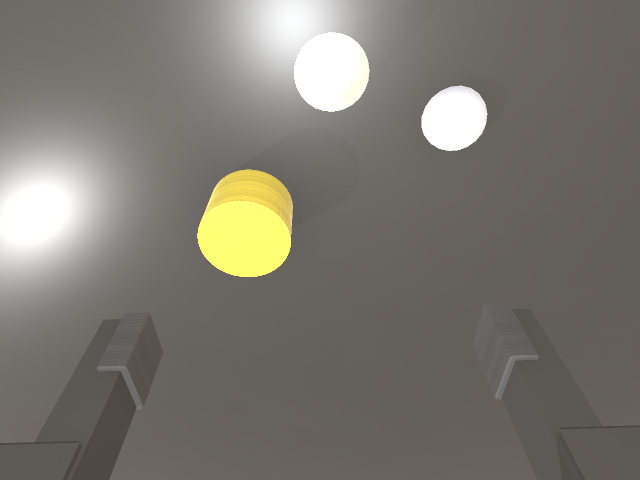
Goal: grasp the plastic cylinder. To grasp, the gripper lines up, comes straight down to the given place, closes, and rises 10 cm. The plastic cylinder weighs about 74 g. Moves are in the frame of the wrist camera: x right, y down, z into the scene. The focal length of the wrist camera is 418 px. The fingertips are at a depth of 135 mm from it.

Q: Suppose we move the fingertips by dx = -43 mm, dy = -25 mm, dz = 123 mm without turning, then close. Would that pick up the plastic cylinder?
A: Yes
